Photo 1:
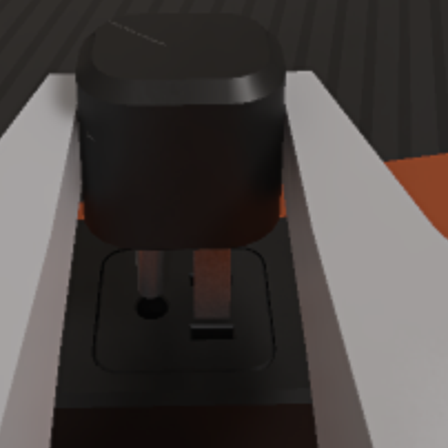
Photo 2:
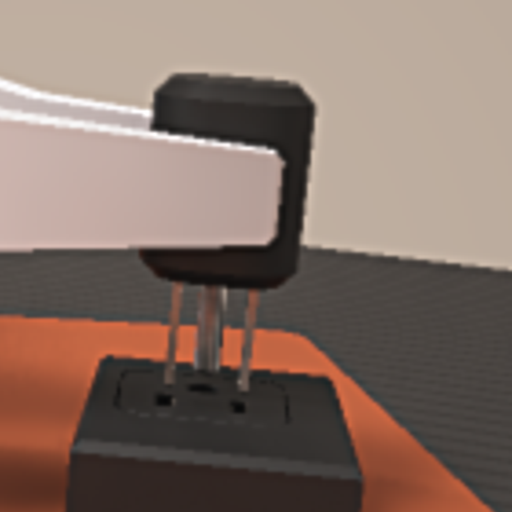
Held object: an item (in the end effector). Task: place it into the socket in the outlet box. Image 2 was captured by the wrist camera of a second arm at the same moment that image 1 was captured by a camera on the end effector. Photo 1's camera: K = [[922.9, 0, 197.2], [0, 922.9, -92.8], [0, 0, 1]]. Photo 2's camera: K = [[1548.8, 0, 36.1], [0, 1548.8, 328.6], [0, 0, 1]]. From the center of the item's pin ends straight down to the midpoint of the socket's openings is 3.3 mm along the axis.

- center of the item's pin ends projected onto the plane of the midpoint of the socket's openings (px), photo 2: (204, 396)
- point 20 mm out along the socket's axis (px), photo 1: (183, 218)
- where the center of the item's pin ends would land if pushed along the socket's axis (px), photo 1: (182, 303)
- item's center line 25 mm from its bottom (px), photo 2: (220, 236)
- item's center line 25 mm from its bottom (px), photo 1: (181, 178)
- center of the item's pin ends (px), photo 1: (182, 289)
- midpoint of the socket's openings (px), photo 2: (202, 396)
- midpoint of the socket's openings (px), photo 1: (183, 305)
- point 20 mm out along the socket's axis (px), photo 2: (212, 284)
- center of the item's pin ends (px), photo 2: (206, 377)
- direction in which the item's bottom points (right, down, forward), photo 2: [-0.07, 0.97, 0.21]
